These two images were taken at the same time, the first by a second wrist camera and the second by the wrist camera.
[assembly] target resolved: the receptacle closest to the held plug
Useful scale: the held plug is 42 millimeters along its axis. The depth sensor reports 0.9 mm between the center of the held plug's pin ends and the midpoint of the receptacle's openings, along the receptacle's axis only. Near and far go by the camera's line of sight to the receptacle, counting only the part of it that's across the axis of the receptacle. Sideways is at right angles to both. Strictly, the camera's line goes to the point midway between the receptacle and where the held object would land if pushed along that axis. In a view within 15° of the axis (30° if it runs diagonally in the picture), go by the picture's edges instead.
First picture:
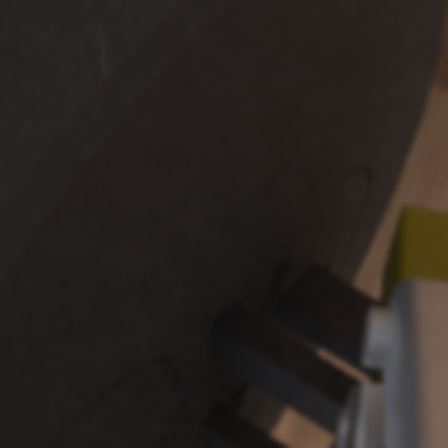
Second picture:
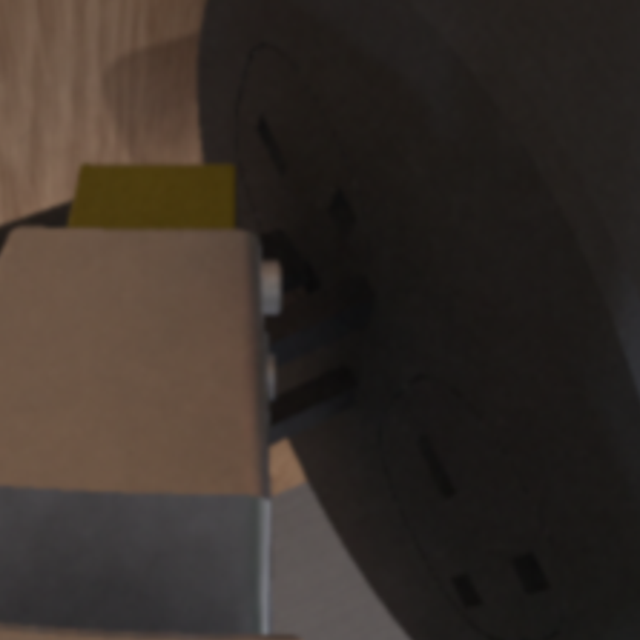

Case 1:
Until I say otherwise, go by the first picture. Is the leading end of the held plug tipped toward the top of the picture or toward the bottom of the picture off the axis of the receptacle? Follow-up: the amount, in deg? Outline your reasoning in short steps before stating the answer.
Leading end at (259, 327)
10 mm back along its center line: (328, 371)
If it were straight, that would be at (329, 369)
The difference has a component of 2.8 px toward the bottom of the picture
At about 8.24 px/mm, that's 2.8 / 8.24 = 0.3 mm
Its back end leans asin(0.3 / 10) = 2° that way, so its leading end points toward the top of the picture
So: 2° up

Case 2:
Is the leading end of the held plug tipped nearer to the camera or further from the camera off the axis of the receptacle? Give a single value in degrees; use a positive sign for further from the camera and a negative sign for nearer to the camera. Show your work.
If it were straight, the held plug would be seen about 77° from end-on
It's seen about 75° from end-on
Its back end leans 77 - 75 = 2° nearer to the camera, so its leading end points further from the camera
So: 2

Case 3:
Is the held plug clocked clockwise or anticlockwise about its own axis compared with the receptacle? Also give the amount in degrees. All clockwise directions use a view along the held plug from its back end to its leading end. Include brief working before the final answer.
Across its leading end, its midline runs from (203, 389) to (311, 270)
Matched to the receptacle, that would run from (206, 374) to (306, 286)
So it's rolled about 15° anticlockwise
So: 15° anticlockwise

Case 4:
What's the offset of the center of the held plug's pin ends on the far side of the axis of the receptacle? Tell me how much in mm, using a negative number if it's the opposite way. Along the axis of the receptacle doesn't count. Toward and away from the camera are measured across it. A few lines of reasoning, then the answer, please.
The first picture: leading end at (259, 327), receptacle at (291, 307)
The second picture: leading end at (322, 293), receptacle at (294, 191)
Let g be the gap along the axis, d the offset away from the first picture's camera, and s the offset downward in the first picture
s ≈ 4.4 mm
In the first picture it looks -2.1 mm out along the axis: 0.98 g + 0.21 d = -2.1
In the second picture it looks 14.6 mm across the axis (down is positive): -0.94 d + 0.34 s = 14.6
Solving: g = 0.8 mm, d = -13.9 mm
So: -13.9

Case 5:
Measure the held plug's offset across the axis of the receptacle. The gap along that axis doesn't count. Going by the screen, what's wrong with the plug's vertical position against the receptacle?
It's low
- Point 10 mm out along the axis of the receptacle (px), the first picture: (355, 344)
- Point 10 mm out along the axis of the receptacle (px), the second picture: (227, 214)
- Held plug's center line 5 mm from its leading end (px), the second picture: (290, 307)
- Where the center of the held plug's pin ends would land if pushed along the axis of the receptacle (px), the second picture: (327, 290)
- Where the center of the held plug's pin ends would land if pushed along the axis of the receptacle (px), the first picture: (253, 324)
